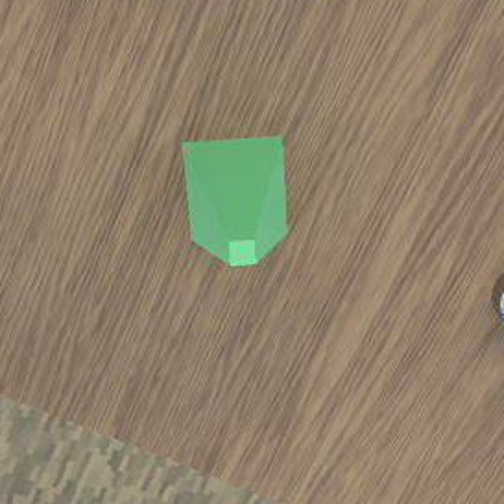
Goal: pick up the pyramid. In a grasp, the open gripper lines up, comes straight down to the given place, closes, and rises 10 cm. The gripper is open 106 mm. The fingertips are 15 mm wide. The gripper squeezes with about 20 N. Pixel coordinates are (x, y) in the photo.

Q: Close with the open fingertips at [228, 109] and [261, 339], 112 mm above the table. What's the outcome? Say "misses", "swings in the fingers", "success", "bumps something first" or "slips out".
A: success
